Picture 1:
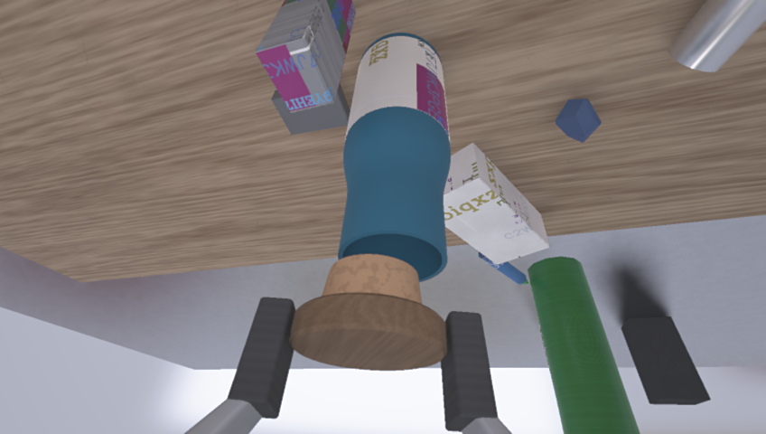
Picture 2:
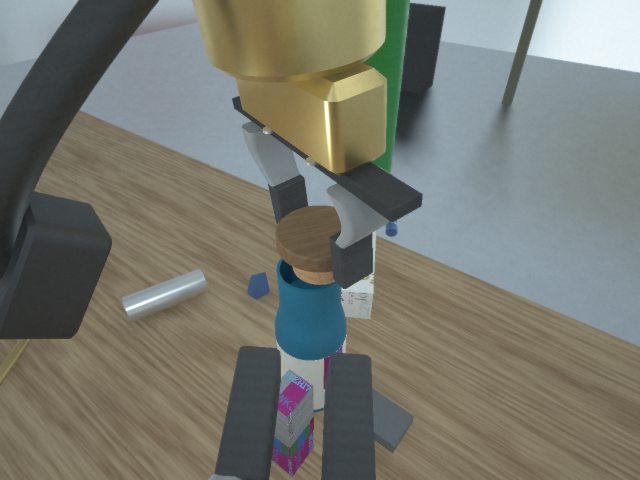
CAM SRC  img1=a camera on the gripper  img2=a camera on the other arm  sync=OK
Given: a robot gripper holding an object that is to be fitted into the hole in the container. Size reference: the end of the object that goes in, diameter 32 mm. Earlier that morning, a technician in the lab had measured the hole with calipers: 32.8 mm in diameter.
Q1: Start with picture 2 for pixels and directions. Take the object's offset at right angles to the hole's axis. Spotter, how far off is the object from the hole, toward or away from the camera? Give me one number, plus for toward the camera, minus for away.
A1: +2.9 mm
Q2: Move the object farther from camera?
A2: Yes
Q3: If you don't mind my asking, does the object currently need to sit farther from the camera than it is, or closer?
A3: farther
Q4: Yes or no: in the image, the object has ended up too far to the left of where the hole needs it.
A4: No
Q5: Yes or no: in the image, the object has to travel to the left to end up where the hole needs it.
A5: Yes
